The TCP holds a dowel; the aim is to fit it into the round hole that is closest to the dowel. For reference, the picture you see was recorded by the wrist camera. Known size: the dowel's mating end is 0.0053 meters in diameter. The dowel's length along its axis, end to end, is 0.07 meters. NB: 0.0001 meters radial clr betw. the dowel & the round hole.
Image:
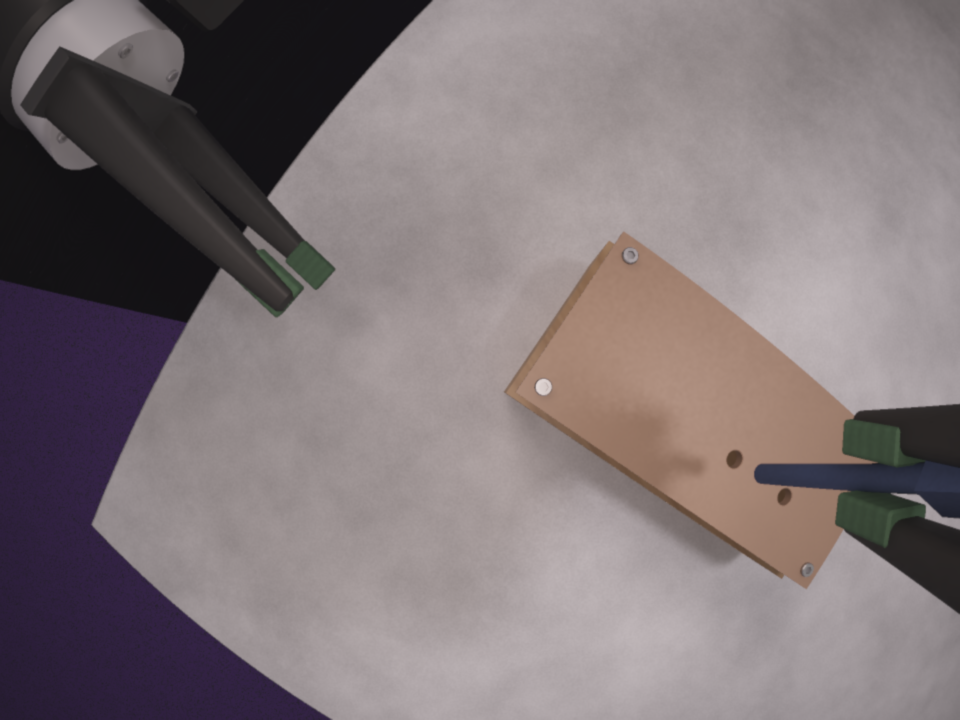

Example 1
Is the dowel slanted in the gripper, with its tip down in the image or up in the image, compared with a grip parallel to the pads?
down
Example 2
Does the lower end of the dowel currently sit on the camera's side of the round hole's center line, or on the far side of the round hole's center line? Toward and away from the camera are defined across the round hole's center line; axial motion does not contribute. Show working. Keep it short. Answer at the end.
Tip at (762, 473), round hole at (734, 459)
Gap along the axis ≈ 26.3 mm
Pushed straight in, it lands at (720, 460)
Its miss has a component of 13.6 px towards the camera
Scale that way ≈ 2.85 px/mm
Offset = 13.6 / 2.85 = 4.8 mm
So: camera's side
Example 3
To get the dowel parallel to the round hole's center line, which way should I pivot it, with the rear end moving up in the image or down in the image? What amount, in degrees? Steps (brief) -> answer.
Tip at (762, 473)
50 mm back along its center line: (898, 478)
If it were straight, that would be at (894, 513)
The difference has a component of 35.1 px up in the image
At about 5.92 px/mm, that's 35.1 / 5.92 = 5.9 mm
Its rear end leans asin(5.9 / 50) = 7° that way, so its tip points down in the image
So: down, 7 degrees
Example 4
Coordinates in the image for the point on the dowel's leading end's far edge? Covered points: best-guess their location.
(770, 476)
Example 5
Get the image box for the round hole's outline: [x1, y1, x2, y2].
[726, 450, 742, 468]
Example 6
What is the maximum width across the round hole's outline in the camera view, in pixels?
18 px
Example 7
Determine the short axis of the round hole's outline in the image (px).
16 px
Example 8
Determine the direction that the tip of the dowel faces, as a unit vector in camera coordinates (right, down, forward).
[0.00, 0.17, 0.99]
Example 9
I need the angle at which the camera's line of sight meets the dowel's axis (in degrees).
30 degrees
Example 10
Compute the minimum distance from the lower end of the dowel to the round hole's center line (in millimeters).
5.0 mm
